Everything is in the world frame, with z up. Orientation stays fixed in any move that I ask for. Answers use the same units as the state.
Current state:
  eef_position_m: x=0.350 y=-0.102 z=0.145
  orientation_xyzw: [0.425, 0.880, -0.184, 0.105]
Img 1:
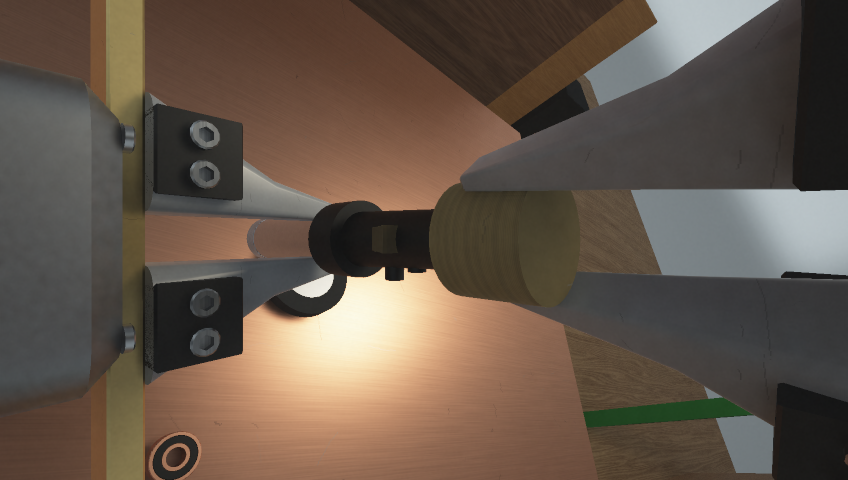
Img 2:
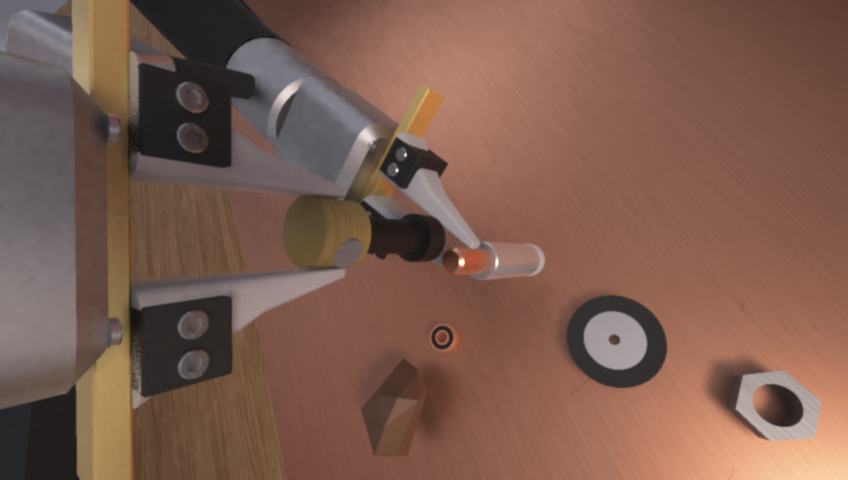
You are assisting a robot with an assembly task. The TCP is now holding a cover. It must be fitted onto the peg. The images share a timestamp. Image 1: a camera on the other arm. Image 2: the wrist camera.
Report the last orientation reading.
[0.425, 0.880, -0.184, 0.105]
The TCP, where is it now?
x=0.350 y=-0.102 z=0.145
